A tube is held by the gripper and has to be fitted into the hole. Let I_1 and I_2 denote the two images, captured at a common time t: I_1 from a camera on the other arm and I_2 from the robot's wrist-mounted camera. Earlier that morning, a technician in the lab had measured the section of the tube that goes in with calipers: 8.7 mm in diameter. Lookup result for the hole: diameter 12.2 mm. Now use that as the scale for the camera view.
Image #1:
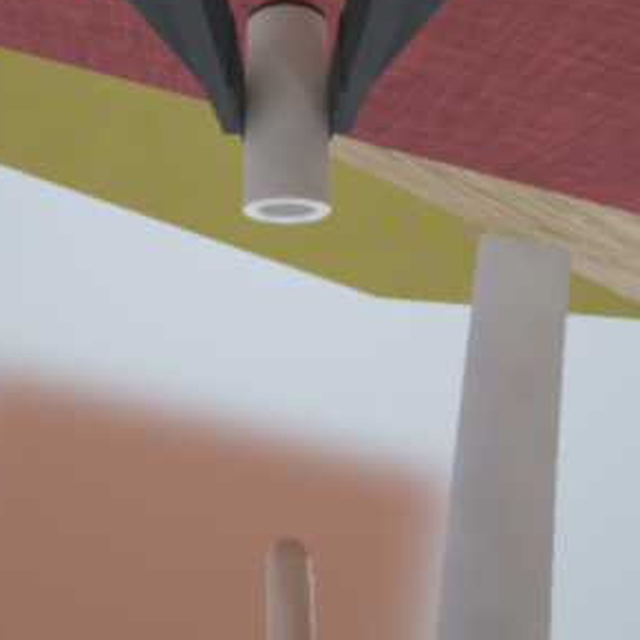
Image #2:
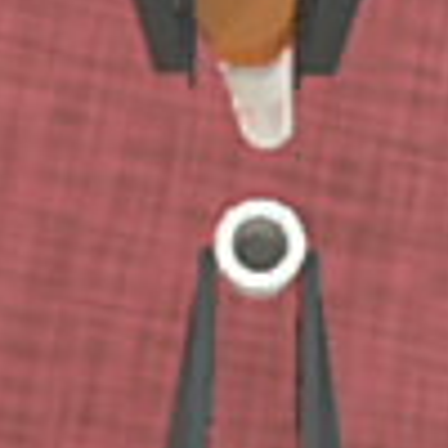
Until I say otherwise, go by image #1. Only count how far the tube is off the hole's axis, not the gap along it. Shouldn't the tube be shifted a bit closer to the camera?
Yes
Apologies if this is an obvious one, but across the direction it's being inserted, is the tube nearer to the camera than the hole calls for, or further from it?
further
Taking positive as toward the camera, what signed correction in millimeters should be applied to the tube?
+15.0 mm
